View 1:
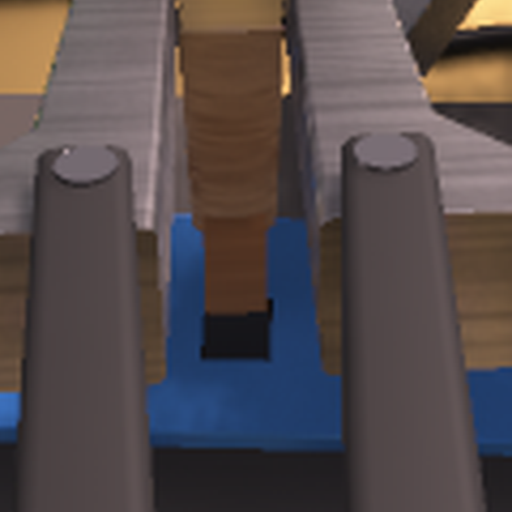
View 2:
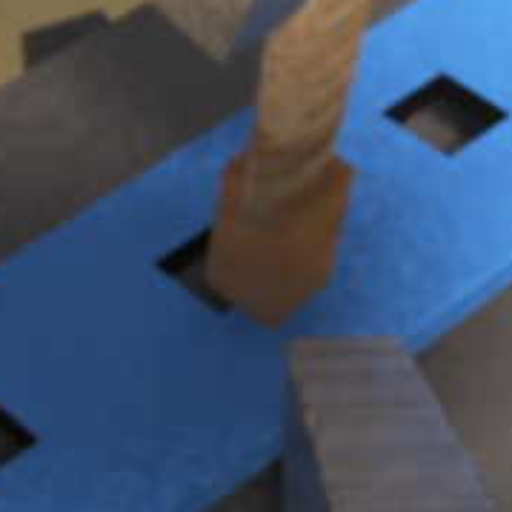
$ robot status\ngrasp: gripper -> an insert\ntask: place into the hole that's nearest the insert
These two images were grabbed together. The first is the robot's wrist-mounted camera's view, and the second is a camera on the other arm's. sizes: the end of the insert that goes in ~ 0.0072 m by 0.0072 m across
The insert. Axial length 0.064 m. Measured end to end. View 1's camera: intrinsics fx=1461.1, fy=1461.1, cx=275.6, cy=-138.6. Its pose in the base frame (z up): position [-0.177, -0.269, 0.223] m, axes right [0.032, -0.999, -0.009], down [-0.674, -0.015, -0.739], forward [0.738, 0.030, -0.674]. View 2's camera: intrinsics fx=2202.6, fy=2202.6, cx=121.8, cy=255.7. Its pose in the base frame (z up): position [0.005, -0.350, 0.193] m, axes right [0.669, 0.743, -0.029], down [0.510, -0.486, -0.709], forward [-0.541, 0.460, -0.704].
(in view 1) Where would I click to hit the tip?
[235, 290]

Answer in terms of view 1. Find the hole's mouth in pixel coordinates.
[237, 328]

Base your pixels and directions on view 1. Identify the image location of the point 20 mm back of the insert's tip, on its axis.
[233, 170]

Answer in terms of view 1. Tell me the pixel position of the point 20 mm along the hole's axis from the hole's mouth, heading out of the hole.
[232, 233]

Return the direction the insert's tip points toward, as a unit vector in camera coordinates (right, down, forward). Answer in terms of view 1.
[0.00, 0.84, 0.55]

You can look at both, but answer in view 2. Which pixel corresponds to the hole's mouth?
[222, 265]

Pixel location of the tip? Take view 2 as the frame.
[265, 283]

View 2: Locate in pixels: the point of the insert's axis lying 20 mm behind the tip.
[299, 119]

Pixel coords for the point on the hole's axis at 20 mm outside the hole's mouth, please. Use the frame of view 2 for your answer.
[223, 78]

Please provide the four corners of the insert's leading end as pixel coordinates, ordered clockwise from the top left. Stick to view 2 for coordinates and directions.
[203, 282], [261, 234], [328, 284], [270, 334]

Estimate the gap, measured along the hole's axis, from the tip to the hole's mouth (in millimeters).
0.9

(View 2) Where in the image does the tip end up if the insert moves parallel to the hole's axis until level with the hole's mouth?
[265, 291]

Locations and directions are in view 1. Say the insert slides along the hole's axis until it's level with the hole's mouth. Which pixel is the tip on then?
[235, 294]

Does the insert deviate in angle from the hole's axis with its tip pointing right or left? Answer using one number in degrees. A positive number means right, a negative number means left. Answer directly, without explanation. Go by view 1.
-1.4

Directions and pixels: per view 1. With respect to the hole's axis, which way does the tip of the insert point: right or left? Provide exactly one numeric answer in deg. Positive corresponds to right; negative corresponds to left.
-1.4

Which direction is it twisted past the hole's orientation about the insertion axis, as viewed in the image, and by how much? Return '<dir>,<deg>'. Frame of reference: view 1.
counterclockwise,4.9

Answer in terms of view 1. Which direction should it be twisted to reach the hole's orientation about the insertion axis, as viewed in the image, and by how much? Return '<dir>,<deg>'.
clockwise,4.9

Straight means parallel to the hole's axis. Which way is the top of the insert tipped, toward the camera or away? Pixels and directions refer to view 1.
away

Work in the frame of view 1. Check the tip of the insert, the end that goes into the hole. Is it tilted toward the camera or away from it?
Toward the camera

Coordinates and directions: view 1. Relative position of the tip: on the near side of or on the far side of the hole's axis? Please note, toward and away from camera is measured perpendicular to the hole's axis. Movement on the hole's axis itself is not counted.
Far side

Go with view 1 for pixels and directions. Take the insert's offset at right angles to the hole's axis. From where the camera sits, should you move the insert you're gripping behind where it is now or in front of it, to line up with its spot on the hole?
In front

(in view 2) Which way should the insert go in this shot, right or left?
It should go left.
